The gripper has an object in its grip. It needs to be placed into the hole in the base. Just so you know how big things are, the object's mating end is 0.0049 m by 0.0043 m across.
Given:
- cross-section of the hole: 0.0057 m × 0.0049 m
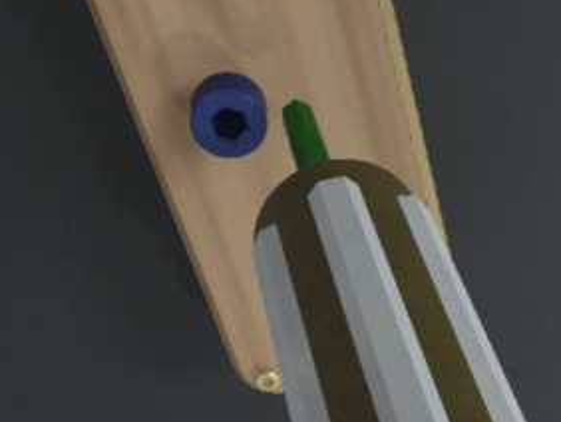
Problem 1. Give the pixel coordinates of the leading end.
[296, 113]

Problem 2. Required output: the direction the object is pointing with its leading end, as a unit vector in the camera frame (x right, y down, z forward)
[-0.23, -0.63, 0.74]

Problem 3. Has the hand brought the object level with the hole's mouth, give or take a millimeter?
Yes

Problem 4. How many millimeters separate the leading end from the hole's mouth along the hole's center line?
0 mm

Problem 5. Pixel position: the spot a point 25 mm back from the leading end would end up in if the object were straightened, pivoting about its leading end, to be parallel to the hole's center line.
[302, 204]

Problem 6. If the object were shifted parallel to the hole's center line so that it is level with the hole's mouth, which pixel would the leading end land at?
[296, 111]

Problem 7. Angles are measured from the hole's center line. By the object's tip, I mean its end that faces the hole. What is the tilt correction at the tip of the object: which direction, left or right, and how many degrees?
Right, 7°

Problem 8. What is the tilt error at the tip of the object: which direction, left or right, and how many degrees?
Left, 7°

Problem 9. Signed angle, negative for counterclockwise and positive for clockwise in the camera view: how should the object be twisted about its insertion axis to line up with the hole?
-12°

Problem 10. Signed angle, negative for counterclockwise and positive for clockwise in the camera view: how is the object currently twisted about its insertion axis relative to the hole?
12°

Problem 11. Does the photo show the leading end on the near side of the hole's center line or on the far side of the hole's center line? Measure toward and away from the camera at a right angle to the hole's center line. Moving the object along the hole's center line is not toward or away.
Near side

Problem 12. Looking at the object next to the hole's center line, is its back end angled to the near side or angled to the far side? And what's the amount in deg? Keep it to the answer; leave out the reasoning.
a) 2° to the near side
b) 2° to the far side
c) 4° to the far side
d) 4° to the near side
d

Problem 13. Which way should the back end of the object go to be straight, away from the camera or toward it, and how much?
Away from the camera, 4 degrees.
